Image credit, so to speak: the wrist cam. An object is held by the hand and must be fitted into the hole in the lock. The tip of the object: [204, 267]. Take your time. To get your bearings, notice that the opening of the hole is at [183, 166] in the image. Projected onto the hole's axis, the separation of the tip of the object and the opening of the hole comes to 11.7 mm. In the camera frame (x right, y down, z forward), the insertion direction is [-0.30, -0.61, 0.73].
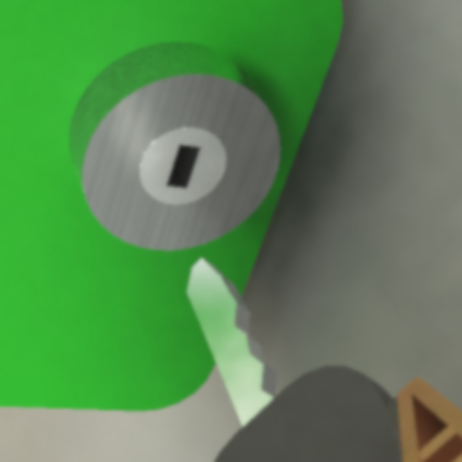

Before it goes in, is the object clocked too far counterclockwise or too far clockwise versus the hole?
clockwise
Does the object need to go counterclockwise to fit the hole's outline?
Yes
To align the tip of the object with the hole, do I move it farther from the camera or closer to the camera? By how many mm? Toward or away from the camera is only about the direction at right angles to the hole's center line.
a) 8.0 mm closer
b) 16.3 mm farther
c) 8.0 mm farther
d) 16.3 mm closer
a
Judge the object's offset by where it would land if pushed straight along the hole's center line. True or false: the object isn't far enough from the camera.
False
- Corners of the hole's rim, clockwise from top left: [179, 143], [200, 146], [187, 188], [165, 186]
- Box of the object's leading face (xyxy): [192, 257, 215, 276]
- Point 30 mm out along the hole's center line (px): [247, 298]
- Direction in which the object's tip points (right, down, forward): [-0.29, -0.61, 0.74]
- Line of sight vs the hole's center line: 35.4°
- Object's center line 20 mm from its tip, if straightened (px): [247, 362]
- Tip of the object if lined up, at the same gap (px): [206, 213]
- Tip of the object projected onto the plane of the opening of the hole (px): [181, 218]
